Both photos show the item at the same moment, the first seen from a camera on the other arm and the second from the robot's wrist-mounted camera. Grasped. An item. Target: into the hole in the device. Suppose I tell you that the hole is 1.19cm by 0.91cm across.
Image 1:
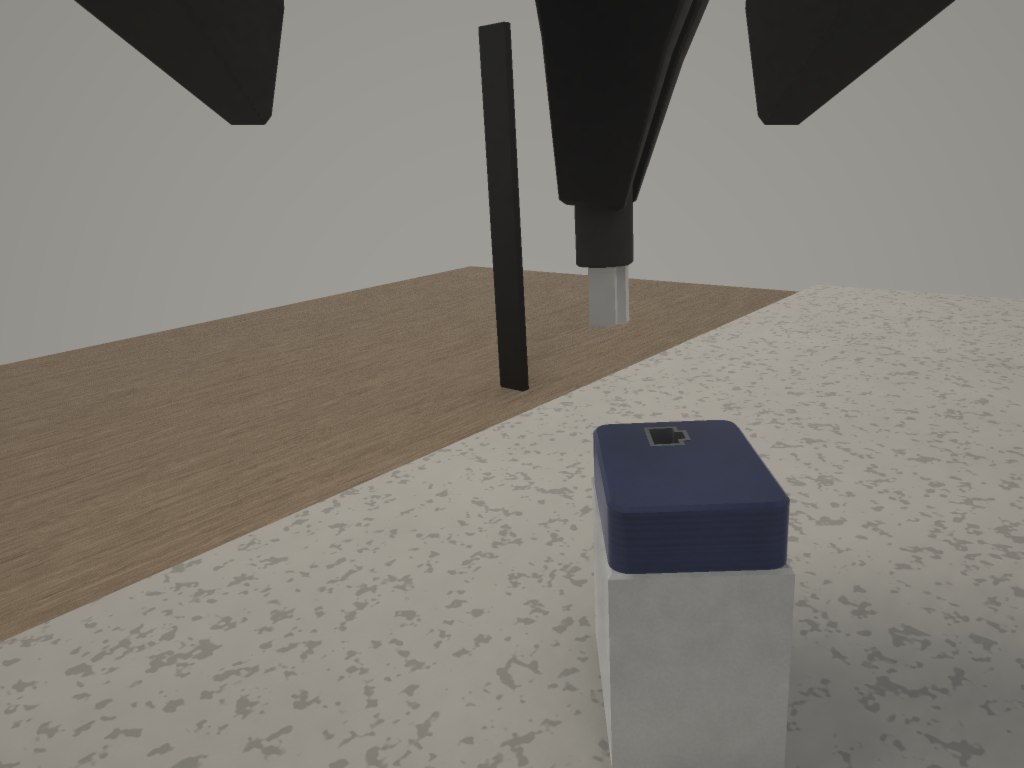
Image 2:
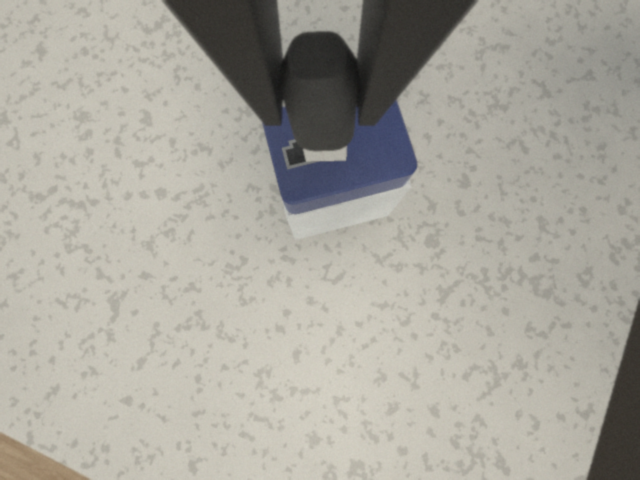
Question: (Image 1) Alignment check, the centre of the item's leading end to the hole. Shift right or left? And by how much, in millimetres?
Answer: right, 15 mm
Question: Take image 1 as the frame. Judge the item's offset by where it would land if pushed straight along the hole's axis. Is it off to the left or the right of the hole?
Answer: left
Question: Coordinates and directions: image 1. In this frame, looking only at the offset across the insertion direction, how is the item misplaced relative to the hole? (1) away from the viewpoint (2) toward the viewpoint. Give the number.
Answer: 2
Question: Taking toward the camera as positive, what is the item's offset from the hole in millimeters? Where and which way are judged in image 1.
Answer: 7 mm
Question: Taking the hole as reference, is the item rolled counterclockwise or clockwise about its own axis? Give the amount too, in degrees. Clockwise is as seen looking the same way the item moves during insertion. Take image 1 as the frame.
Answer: clockwise, 15°
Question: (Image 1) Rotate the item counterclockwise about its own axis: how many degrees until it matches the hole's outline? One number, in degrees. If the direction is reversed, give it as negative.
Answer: 15
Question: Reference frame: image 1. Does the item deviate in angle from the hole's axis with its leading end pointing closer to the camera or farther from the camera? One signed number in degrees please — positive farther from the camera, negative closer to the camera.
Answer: -3
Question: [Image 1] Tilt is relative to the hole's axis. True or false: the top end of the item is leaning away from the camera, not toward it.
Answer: True
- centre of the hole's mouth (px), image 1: (663, 436)
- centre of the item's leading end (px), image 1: (606, 322)
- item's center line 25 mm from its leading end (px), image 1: (604, 224)
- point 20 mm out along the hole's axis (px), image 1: (663, 366)
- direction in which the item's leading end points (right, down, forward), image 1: [0.05, 0.97, 0.23]
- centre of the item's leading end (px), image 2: (326, 150)
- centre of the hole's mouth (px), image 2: (302, 154)
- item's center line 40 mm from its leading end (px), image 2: (317, 59)
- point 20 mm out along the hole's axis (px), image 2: (299, 129)
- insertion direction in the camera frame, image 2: [0.00, 0.17, 0.99]
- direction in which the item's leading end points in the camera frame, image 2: [0.06, 0.15, 0.99]
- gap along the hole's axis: 34 mm
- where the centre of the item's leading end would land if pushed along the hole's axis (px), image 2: (324, 187)
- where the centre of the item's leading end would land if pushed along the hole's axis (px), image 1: (609, 445)
